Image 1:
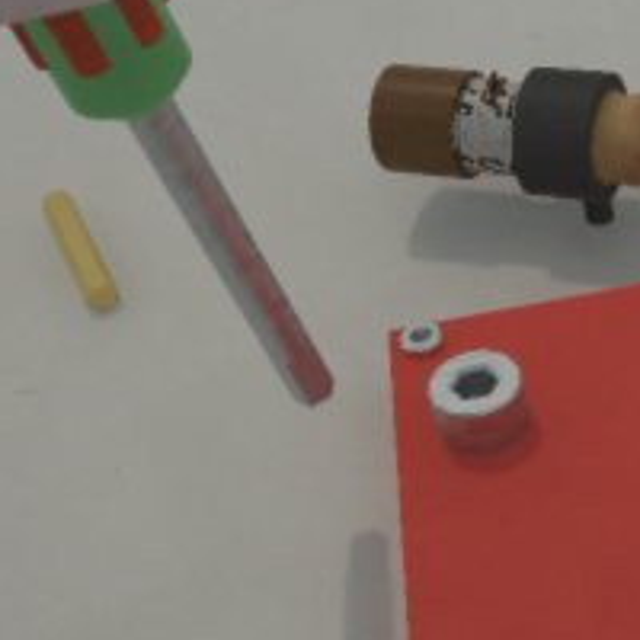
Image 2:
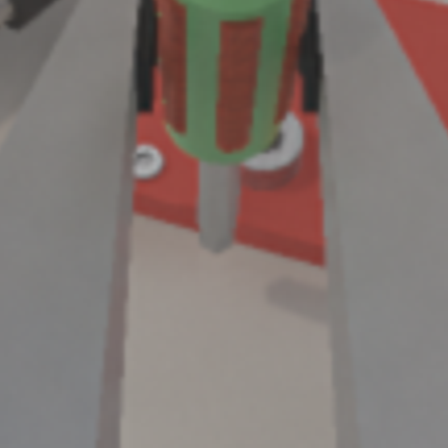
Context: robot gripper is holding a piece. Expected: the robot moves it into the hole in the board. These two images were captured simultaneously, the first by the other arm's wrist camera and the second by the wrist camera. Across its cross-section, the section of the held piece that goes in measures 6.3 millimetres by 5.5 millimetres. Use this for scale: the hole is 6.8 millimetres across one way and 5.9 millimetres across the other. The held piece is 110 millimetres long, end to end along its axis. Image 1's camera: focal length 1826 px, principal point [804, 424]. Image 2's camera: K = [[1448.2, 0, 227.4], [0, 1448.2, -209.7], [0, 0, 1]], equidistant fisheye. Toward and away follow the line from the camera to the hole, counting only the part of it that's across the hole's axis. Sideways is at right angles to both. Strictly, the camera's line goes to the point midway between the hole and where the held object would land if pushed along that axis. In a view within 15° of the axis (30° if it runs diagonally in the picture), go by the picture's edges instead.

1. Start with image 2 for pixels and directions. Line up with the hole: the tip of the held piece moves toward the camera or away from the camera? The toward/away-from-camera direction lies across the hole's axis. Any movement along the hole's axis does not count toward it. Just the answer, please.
away
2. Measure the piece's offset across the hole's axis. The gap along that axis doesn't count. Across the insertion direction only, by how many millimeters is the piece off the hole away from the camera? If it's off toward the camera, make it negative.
-20.9 mm
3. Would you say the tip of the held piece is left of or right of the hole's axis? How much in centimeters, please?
left, 0.86 cm
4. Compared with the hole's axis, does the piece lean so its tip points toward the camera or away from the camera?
away
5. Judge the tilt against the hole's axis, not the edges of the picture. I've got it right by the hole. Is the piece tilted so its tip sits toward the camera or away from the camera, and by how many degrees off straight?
Tip away from the camera, 8°
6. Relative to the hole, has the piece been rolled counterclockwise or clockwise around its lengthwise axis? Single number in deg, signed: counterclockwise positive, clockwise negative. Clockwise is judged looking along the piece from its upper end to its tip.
+18
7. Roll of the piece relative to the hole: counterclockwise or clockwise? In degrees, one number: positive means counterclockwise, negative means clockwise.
+18
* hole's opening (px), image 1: [474, 381]
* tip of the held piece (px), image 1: [315, 392]
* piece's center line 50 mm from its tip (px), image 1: [167, 139]
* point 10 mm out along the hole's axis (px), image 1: [460, 331]
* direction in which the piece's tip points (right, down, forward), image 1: [0.16, 0.61, 0.77]
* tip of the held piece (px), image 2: [216, 237]
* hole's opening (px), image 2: [264, 135]
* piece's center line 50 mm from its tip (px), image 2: [222, 136]
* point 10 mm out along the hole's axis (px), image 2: [264, 107]
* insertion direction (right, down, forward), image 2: [0.02, 0.66, 0.75]
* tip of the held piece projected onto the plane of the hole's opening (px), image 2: [216, 243]
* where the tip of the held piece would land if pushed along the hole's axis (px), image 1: [320, 404]
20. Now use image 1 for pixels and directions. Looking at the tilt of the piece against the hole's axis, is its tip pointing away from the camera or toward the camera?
away
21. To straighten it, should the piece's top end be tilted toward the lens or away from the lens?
Away from the lens, 3 degrees.
